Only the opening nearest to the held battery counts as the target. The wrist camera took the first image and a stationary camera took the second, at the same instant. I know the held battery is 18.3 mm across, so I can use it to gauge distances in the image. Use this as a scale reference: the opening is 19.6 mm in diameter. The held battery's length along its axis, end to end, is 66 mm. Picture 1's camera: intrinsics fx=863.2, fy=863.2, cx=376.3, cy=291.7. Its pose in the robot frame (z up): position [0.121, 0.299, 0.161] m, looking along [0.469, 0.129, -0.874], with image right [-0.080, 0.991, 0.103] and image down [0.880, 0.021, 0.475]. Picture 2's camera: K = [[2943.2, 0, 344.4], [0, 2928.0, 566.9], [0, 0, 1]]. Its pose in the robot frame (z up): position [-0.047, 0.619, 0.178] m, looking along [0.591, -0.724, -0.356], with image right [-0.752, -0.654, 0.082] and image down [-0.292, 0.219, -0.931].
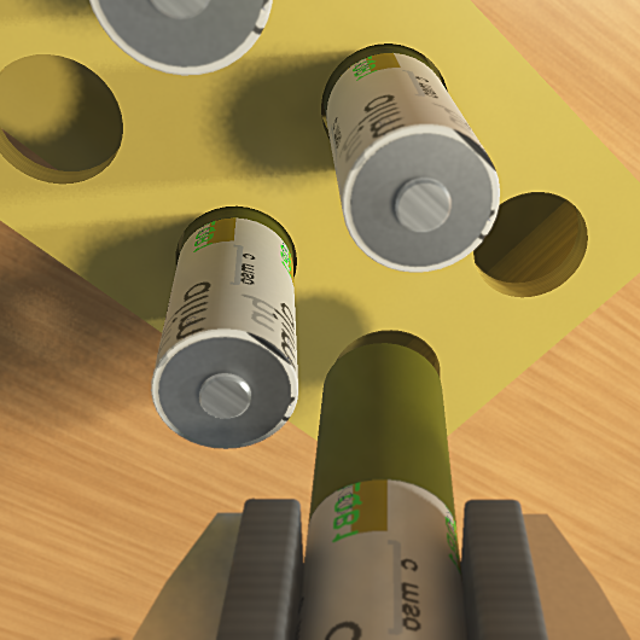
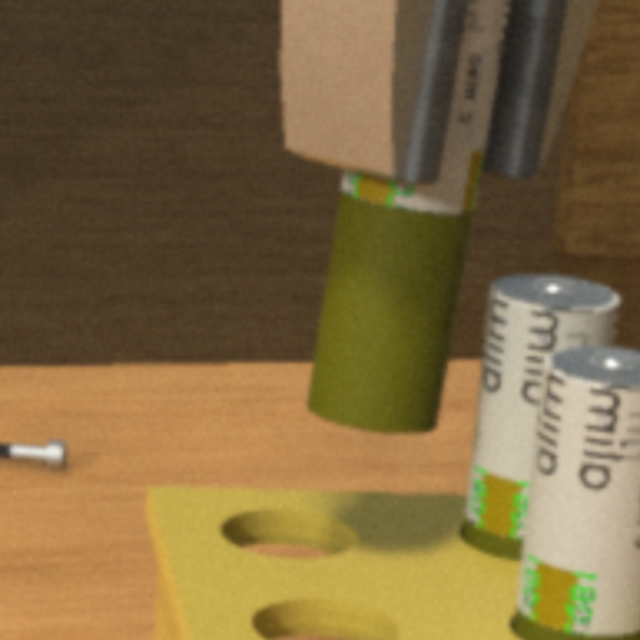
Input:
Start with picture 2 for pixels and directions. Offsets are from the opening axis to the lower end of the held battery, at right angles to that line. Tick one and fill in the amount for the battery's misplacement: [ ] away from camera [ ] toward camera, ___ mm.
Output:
Toward camera, 3.6 mm
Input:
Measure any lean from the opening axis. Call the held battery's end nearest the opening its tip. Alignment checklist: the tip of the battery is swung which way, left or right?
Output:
left
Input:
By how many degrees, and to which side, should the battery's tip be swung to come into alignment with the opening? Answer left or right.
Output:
4 degrees, right
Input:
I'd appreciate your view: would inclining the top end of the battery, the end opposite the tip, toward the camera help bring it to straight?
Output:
Yes
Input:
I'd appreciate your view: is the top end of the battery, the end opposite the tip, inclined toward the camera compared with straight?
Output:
No
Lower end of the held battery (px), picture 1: (382, 392)
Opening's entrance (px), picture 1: (386, 376)
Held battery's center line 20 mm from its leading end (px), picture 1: (382, 478)
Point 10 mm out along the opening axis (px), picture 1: (393, 410)
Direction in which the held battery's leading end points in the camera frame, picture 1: [0.01, -0.47, 0.88]
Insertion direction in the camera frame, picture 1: [-0.10, -0.47, 0.87]
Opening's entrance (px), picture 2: (289, 533)
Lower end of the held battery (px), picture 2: (371, 418)
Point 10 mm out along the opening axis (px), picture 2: (294, 467)
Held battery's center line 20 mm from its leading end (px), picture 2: (394, 277)
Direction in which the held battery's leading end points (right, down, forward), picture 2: [-0.16, 0.95, 0.27]
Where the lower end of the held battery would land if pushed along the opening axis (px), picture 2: (359, 548)
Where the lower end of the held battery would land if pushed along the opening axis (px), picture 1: (370, 327)
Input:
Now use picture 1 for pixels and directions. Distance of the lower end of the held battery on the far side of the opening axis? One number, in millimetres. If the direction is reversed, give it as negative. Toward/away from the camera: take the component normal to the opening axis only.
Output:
-10.7
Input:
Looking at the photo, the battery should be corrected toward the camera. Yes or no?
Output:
No
